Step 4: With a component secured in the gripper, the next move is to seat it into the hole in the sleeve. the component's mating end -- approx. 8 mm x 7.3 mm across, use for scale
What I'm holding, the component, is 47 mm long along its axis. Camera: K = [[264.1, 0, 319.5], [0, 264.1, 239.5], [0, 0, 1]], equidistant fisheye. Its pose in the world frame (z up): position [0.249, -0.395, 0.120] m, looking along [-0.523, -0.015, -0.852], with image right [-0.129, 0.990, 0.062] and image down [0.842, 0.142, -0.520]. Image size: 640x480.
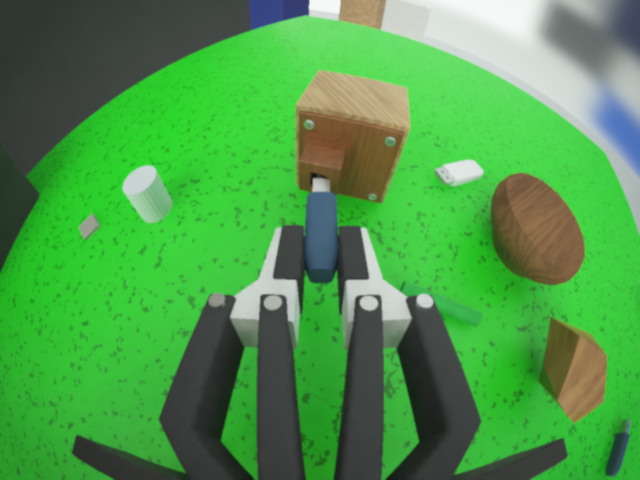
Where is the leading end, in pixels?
(321,184)

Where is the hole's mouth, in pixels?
(318,180)

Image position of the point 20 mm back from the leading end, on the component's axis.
(321,217)

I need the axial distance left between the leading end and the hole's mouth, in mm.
4.9 mm

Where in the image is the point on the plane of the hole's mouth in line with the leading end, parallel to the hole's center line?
(323,177)

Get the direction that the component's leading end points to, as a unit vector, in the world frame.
[-0.99, -0.11, -0.12]

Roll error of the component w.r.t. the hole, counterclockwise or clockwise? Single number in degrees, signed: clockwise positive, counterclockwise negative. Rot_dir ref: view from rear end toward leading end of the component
-4

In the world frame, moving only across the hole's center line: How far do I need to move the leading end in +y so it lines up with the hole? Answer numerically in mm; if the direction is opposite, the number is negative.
-2.3

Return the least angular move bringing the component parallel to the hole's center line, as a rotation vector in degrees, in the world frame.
[1, 7, -12]

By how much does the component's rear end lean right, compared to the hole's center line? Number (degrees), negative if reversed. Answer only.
11

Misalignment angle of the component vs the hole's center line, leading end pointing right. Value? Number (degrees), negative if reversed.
-11

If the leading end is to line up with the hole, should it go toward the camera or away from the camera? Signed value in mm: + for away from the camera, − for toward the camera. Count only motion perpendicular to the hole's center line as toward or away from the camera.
2.8

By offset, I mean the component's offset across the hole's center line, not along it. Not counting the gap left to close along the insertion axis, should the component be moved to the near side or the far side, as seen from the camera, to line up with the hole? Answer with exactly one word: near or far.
far

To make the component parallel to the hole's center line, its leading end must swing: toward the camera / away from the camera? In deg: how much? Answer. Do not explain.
Toward, 9°

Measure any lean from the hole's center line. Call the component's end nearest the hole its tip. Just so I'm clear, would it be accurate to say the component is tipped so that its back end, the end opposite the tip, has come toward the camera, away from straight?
Yes

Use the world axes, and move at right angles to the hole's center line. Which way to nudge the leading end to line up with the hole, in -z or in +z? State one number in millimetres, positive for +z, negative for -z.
-2.5

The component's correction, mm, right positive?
-2.0 mm

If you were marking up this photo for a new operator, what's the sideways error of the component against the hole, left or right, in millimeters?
Right, 2.0 mm
